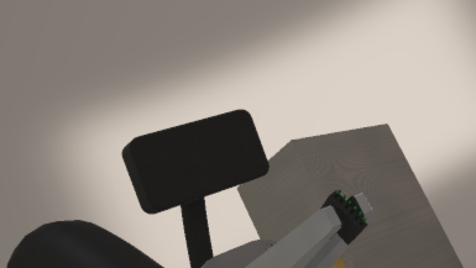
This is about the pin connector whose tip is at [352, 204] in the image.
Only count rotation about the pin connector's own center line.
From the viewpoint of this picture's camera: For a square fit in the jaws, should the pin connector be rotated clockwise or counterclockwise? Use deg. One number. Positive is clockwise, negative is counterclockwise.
15.3
